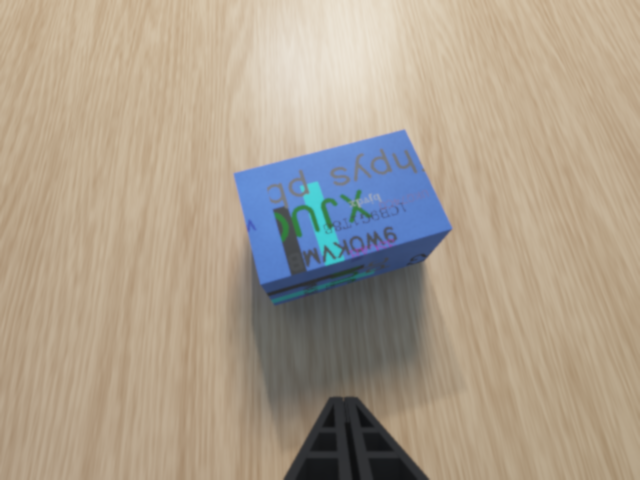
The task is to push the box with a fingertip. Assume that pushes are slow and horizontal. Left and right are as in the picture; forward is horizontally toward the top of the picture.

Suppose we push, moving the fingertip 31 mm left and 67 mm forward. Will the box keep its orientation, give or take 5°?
No

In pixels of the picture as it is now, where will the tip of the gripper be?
(267, 240)
